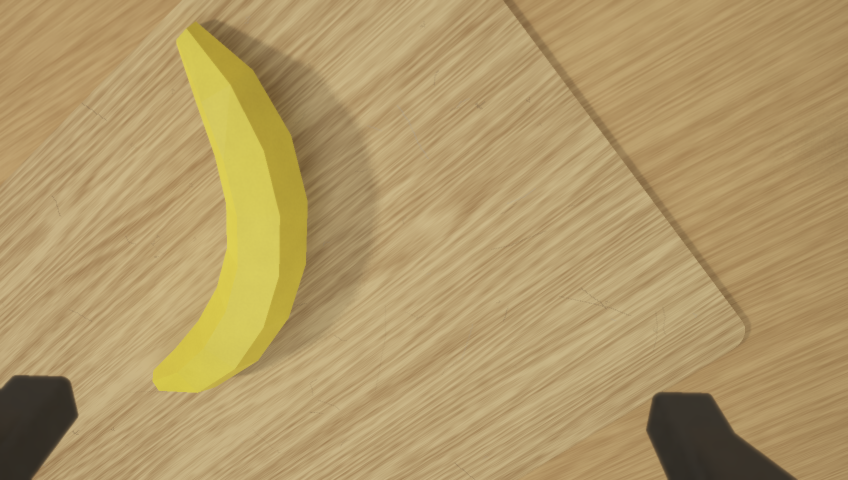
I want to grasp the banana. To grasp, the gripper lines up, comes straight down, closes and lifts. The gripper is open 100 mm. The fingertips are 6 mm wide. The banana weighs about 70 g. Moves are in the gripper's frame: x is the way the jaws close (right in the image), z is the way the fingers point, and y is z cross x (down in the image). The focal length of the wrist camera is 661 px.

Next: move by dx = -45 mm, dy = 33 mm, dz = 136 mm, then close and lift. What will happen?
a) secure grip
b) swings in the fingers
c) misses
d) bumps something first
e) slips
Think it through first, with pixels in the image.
Open fingertips: [150, 243] and [411, 250]
Their height above the table: 10 mm
Way in: clear.
The fingers overlap it by 16 mm from their tips.
Width at the pads: 30 mm
Once gripped, the pads press on it about 10° from head-on.
Weight: about 70 g
Center of mass: [242, 249], 7 mm horizontally from the middle of where it's gripped
The pads can hold that.
Answer: a

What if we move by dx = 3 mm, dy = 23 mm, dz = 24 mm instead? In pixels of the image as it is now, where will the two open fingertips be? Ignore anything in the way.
[160, 413] and [611, 425]

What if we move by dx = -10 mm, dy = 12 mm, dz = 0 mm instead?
[32, 449] and [582, 463]

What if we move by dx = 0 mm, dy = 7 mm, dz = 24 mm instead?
[138, 354] and [608, 366]

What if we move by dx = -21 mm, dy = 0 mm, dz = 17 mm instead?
[9, 342] and [515, 355]

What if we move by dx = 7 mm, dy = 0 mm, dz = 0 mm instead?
[116, 398] and [688, 413]

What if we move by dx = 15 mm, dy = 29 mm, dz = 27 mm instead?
[221, 426] and [655, 437]
